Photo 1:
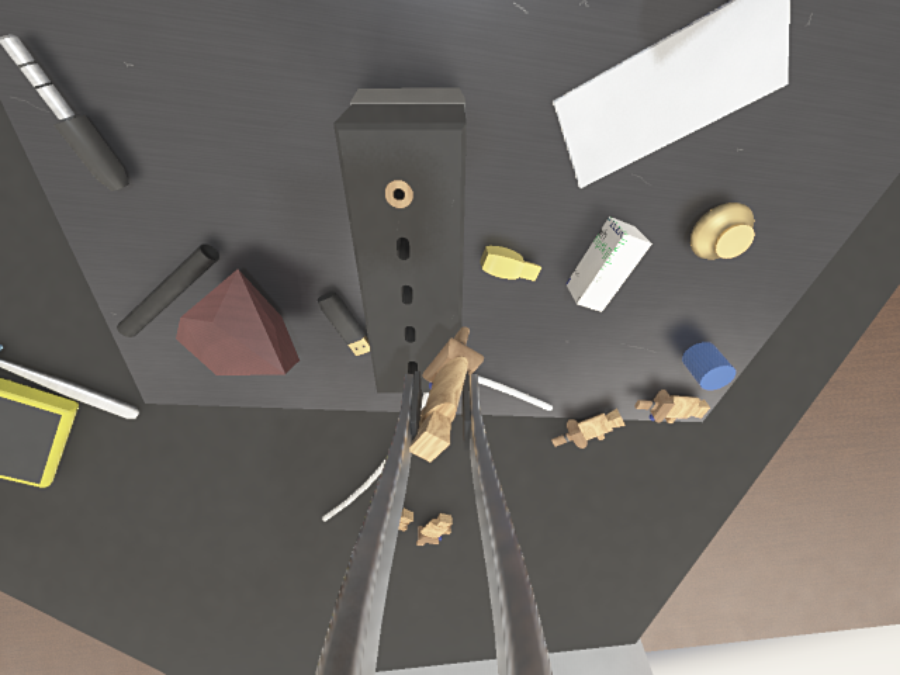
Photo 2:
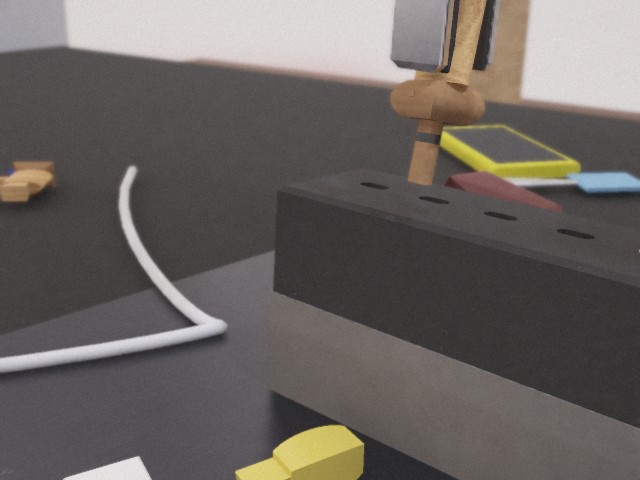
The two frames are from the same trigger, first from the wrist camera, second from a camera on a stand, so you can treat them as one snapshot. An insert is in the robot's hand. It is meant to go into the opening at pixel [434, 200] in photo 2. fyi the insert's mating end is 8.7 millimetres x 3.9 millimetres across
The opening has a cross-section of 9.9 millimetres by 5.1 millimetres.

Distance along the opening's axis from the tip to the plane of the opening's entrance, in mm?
10.2 mm
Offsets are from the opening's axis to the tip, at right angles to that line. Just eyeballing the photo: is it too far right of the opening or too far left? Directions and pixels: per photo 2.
It's too far left.
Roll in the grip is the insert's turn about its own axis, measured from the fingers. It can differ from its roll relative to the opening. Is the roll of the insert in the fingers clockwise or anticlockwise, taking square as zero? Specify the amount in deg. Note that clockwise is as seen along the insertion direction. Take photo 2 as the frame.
29 deg clockwise
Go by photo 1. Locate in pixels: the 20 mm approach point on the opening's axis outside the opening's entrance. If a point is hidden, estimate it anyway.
(406, 364)
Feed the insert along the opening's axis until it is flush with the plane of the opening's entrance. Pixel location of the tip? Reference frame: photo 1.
(461, 319)
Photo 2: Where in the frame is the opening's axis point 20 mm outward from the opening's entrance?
(441, 131)
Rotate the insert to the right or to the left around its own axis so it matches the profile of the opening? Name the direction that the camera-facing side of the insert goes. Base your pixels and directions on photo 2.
right
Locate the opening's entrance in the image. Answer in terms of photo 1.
(410, 334)
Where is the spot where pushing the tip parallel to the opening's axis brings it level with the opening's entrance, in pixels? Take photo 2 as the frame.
(415, 221)
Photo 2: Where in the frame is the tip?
(419, 183)
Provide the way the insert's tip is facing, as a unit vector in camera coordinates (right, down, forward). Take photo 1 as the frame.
[0.21, -0.62, 0.75]
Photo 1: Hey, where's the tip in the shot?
(462, 333)
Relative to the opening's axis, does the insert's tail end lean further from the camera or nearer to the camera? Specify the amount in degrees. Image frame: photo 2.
11 deg further
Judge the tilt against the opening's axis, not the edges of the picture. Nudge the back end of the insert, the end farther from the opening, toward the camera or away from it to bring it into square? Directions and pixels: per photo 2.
Toward the camera
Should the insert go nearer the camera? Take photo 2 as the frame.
No
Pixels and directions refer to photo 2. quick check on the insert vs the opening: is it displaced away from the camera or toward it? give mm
toward the camera, 24.7 mm
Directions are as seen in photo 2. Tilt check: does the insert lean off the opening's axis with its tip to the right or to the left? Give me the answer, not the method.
left
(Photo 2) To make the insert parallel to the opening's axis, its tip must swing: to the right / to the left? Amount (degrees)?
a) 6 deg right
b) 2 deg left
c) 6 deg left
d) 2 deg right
a
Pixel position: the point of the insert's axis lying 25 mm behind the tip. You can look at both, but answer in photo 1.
(450, 374)
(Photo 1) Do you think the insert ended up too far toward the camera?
Yes
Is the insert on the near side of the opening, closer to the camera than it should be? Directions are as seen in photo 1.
Yes
